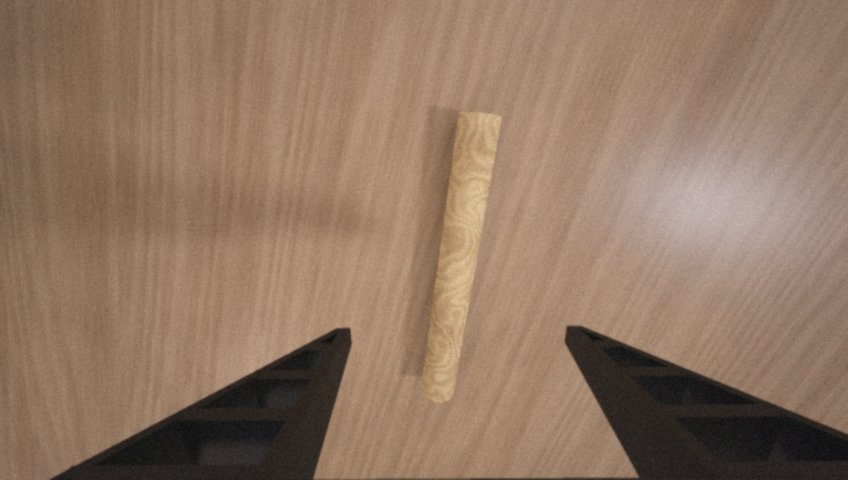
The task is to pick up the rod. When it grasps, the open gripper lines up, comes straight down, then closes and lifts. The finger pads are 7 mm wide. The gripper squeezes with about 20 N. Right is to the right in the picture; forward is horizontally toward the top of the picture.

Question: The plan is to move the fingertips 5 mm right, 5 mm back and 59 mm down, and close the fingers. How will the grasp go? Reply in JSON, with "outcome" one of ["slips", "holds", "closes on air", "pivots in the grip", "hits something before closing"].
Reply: {"outcome": "slips"}

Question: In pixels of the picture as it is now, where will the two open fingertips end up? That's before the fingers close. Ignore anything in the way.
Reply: [386, 276] and [525, 275]
